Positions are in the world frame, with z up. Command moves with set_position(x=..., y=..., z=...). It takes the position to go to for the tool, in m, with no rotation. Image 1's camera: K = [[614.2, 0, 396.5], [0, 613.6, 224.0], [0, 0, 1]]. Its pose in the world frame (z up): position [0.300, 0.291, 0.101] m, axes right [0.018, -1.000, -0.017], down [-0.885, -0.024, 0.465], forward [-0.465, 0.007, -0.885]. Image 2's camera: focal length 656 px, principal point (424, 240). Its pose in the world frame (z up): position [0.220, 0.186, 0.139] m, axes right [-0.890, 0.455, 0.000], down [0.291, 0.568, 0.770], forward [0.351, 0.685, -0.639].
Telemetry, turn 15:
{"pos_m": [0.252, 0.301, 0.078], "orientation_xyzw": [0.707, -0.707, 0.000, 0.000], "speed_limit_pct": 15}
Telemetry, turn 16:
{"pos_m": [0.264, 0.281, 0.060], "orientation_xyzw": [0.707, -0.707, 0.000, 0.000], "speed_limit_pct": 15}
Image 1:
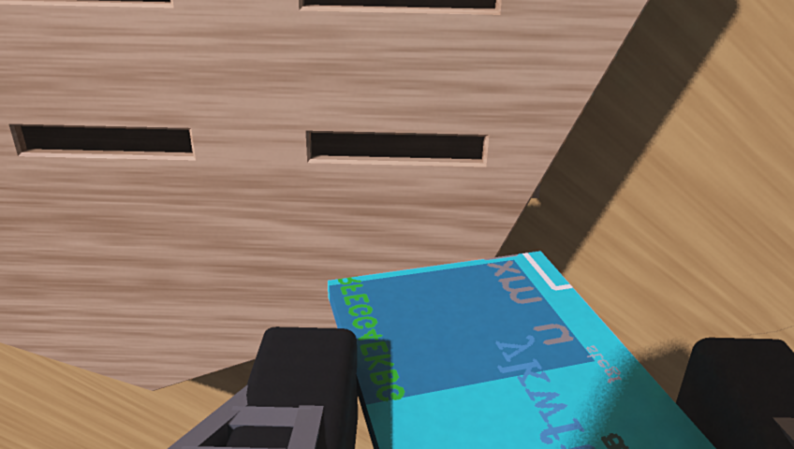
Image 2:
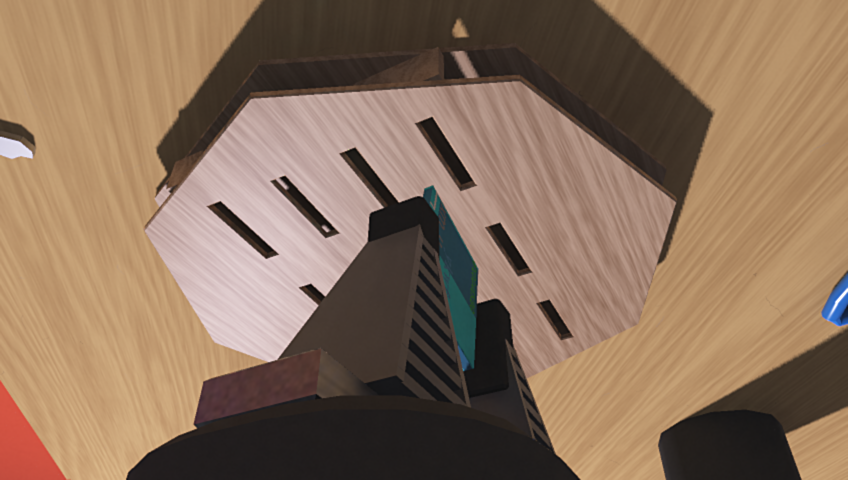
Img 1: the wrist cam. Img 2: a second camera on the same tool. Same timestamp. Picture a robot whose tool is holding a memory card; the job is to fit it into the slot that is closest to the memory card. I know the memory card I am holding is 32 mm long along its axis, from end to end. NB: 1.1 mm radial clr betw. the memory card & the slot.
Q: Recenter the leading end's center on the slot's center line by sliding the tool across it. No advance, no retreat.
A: set_position(x=0.267, y=0.286, z=0.060)
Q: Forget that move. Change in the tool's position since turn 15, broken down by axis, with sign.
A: [0.012, -0.020, -0.018]
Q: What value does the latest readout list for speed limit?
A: 15%
